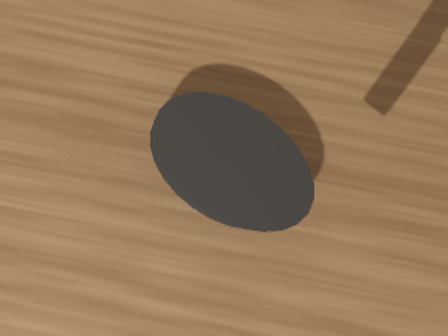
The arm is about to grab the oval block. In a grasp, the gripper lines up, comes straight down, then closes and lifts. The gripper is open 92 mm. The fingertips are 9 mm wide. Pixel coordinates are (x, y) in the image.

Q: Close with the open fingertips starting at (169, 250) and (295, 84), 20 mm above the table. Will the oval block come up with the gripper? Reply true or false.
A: true
